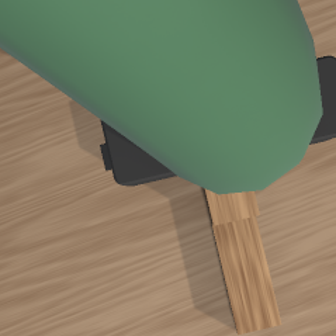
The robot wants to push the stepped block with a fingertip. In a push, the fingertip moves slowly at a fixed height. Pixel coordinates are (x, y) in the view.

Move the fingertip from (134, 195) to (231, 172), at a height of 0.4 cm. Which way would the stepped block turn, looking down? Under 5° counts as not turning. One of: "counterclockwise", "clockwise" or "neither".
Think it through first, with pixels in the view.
In the view, it goes mostly right.
The center of mass is at (236, 230).
The push's line passes above the center of mass.
Pushing right, above the center of mass, turns it clockwise.
Answer: clockwise
